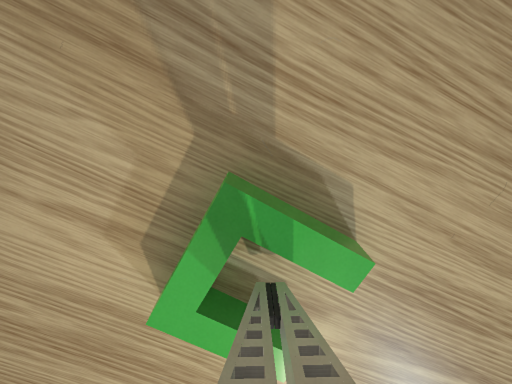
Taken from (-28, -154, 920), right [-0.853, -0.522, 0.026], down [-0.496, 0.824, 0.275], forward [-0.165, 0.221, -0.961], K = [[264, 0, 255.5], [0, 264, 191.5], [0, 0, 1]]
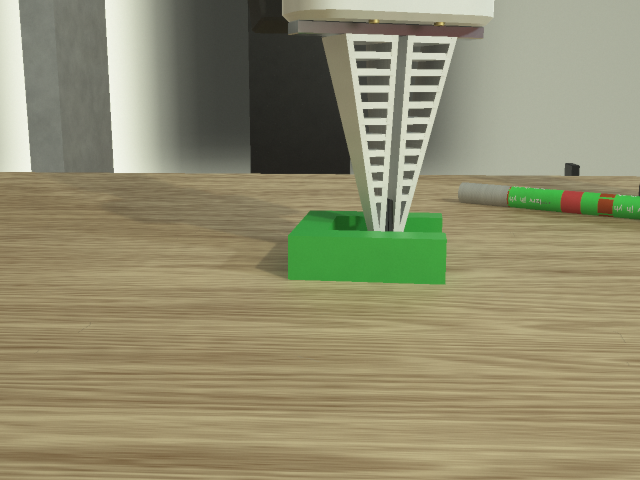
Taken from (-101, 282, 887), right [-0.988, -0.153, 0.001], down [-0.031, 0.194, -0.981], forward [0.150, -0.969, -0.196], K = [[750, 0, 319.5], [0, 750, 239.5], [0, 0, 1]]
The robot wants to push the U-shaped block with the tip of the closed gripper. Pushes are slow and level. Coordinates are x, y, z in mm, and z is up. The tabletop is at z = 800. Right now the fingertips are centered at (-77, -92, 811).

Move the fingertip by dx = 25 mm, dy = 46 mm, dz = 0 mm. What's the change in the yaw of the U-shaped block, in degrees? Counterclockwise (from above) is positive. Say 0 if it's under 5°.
-16

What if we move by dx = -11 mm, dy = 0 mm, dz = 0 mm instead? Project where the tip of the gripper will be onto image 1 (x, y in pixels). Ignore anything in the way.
(288, 297)
